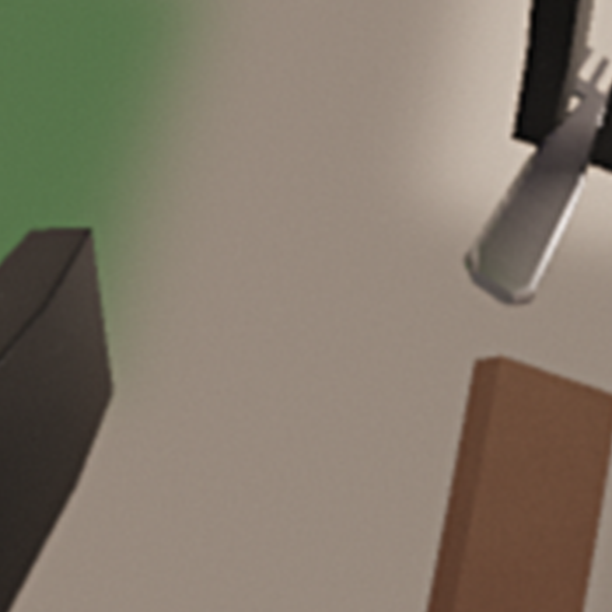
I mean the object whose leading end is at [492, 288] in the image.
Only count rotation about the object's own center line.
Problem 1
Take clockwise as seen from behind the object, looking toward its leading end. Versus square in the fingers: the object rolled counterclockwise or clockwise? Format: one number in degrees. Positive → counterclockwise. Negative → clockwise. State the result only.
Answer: 17
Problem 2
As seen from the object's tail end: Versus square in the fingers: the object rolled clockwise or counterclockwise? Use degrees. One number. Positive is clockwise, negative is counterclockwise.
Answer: -17
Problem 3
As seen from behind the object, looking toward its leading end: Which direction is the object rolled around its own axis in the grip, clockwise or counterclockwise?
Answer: Counterclockwise
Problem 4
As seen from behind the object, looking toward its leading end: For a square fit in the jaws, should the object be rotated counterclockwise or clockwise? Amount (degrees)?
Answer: Clockwise, 17°
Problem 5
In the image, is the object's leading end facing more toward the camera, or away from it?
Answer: Toward
